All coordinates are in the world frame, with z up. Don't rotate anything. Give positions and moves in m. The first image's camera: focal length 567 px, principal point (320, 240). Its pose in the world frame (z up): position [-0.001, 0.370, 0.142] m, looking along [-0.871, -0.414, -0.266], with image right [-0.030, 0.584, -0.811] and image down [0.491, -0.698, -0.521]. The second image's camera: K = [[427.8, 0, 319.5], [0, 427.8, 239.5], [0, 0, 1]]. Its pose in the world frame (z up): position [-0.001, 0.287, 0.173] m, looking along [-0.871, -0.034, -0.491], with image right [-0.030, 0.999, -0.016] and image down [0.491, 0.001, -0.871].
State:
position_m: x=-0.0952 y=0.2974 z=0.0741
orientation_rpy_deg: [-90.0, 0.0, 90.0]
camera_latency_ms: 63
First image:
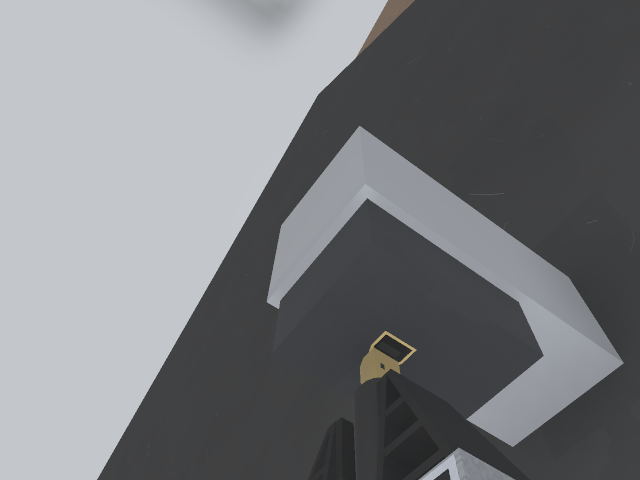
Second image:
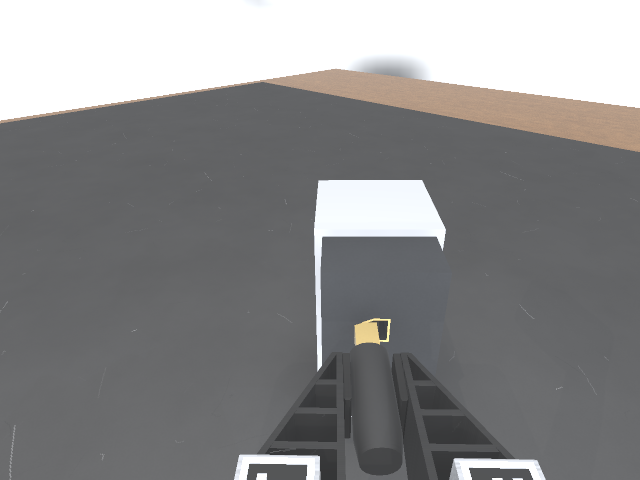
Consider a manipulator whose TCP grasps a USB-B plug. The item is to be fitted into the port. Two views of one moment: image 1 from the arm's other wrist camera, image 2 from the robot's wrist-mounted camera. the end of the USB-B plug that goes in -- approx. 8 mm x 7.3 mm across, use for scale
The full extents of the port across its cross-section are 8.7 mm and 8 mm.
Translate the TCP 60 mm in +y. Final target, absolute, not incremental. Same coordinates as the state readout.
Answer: x=-0.0952 y=0.3574 z=0.0741
